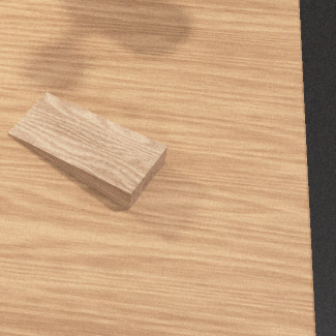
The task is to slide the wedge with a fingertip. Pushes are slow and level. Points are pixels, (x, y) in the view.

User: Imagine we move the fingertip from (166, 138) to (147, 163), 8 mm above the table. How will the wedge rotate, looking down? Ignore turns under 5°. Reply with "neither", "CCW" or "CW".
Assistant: CW
